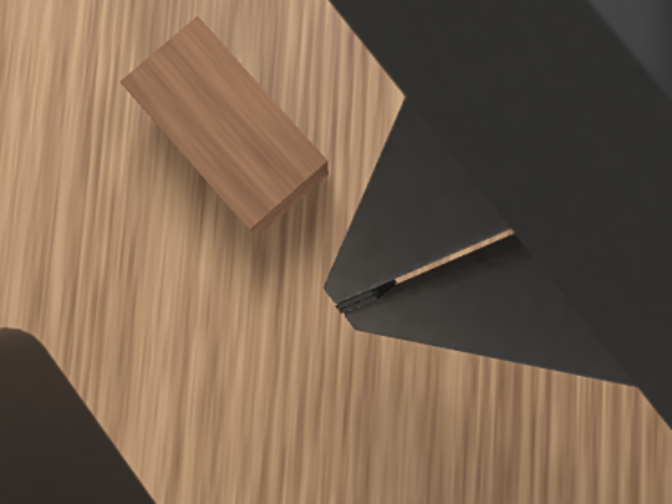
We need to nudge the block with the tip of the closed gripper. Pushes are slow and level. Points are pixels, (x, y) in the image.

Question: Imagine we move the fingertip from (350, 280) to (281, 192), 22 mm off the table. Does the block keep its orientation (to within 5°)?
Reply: Yes
